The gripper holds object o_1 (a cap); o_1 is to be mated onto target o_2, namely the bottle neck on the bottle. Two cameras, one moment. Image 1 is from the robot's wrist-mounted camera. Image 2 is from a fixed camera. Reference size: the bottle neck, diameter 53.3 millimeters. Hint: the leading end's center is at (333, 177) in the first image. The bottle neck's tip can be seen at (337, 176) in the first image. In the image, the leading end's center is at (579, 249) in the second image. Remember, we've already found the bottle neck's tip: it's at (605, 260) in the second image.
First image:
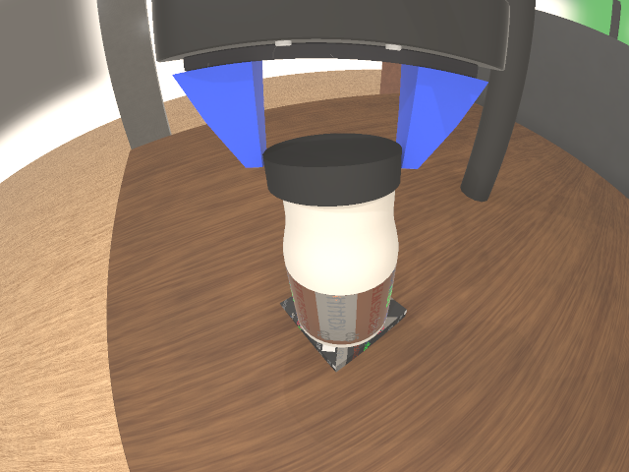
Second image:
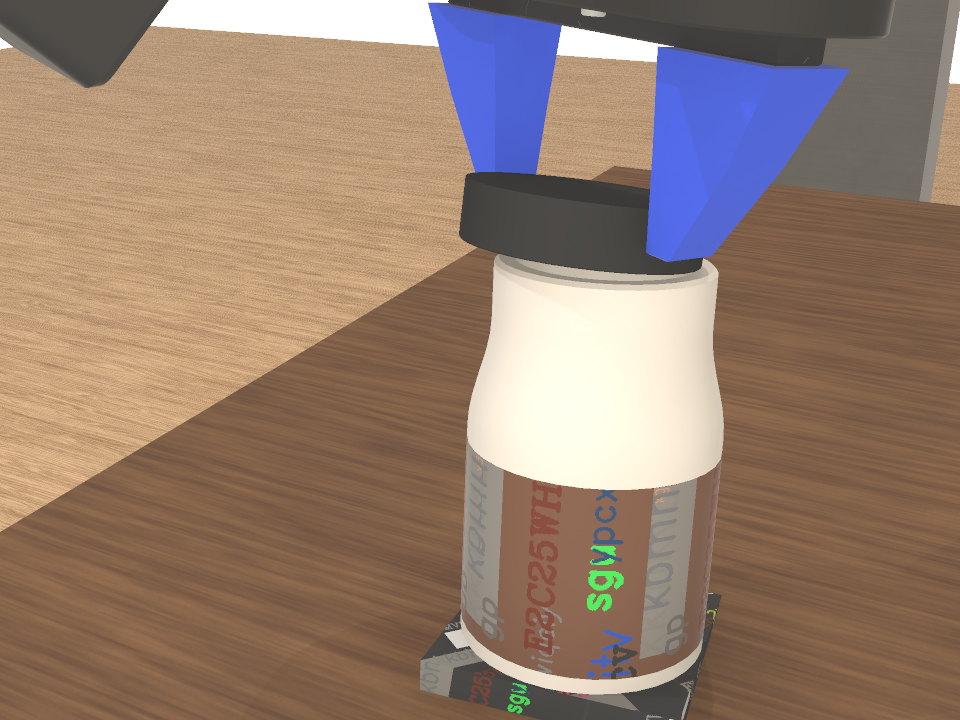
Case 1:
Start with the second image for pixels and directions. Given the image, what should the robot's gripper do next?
Tilt the cap's back end 4.4 degrees left and 2.9 degrees to the near side, pivoting on its leading end. Move the cap 6.3 mm right and 2.5 mm to the far side. Then slide it straight on.
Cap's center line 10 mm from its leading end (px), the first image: (332, 155)
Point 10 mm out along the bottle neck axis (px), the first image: (336, 156)
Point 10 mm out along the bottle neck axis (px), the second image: (608, 218)
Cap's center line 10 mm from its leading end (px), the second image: (585, 207)
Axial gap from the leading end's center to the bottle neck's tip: 2.7 mm
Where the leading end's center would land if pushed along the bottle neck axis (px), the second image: (578, 260)
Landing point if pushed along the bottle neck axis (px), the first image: (334, 183)

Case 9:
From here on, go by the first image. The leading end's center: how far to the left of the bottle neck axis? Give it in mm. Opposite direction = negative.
1.8
